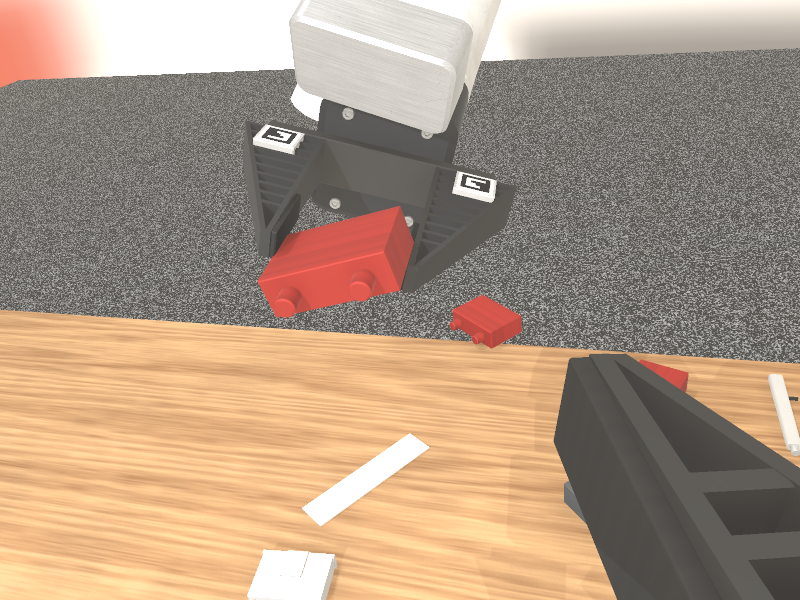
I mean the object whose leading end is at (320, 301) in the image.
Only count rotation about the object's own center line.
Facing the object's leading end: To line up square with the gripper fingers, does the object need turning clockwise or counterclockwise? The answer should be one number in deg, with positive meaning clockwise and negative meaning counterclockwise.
30
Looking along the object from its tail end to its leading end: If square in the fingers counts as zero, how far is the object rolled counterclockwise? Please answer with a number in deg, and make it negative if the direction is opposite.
-30
